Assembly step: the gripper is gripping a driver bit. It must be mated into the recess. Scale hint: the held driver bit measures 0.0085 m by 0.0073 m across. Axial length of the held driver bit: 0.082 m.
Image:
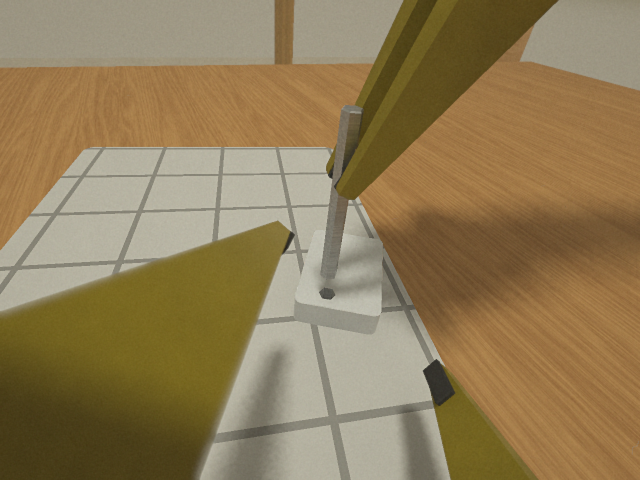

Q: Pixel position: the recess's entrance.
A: (327, 293)

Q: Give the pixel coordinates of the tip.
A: (328, 274)

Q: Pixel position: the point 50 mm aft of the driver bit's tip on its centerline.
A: (341, 187)

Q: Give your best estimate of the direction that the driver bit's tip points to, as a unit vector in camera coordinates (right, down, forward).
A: [-0.09, 0.78, 0.62]

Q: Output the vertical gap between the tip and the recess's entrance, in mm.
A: 13.6 mm

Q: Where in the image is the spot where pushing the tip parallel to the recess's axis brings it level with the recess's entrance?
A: (325, 293)

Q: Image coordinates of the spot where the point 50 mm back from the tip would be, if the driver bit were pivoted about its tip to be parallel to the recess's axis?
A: (340, 187)

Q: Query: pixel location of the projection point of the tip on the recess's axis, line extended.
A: (329, 275)

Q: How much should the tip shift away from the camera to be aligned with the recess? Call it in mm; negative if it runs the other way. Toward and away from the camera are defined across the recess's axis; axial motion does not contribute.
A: 0.0

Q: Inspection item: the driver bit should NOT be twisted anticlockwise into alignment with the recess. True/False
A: True

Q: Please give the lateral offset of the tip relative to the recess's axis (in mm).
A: 0.8 mm
